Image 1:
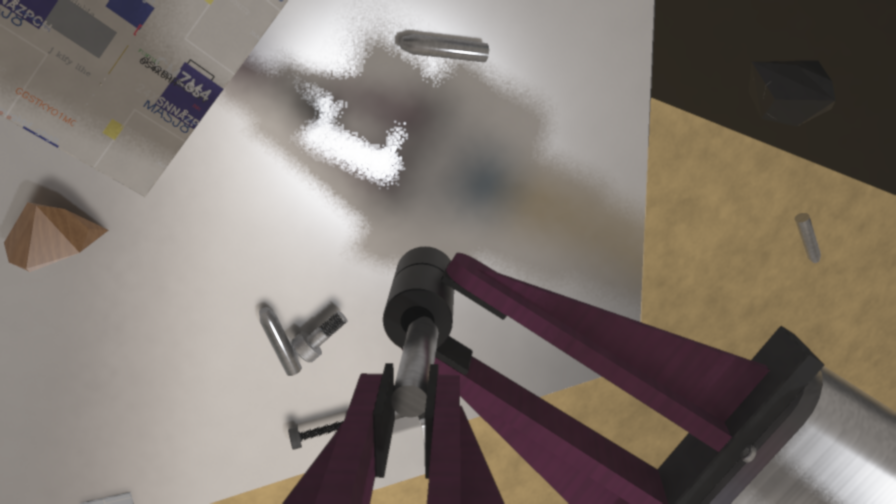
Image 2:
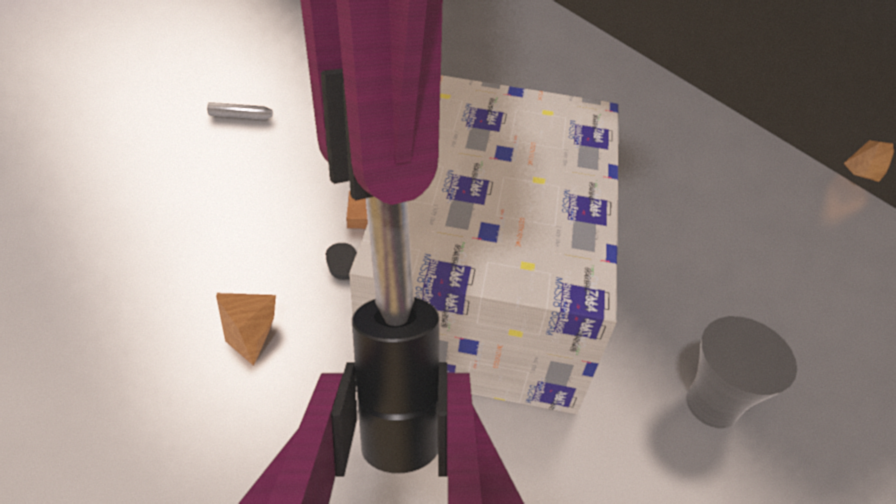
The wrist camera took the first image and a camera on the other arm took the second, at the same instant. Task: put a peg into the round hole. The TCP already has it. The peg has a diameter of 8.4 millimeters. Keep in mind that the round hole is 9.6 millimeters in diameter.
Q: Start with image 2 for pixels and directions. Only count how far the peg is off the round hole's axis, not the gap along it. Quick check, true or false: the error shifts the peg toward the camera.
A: True

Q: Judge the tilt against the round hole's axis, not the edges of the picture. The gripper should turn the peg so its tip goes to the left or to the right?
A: So the tip goes to the left.
